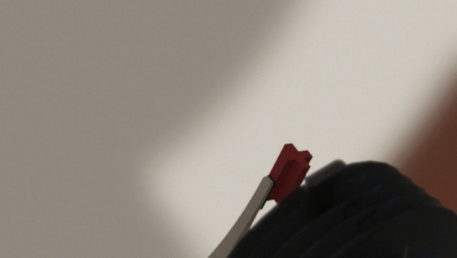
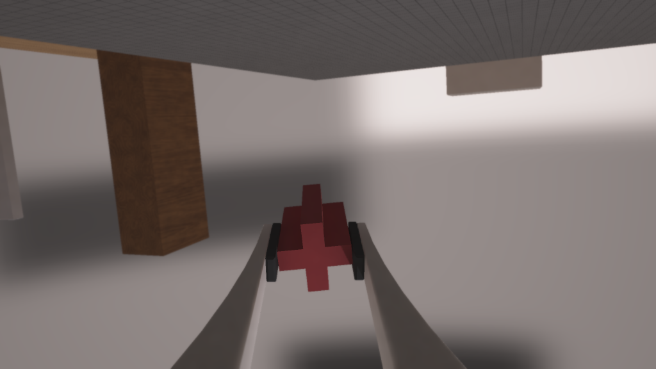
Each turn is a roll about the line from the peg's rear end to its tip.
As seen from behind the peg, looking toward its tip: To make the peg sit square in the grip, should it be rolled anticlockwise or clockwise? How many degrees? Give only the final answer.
Clockwise, 5 deg
